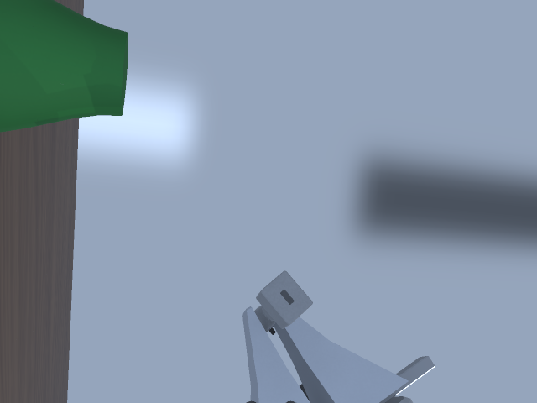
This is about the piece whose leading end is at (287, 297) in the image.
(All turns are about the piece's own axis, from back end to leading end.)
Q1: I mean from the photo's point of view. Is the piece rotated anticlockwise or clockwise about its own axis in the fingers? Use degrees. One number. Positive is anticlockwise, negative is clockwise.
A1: 11
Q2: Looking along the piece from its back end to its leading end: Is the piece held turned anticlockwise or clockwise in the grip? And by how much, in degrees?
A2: Clockwise, 11°
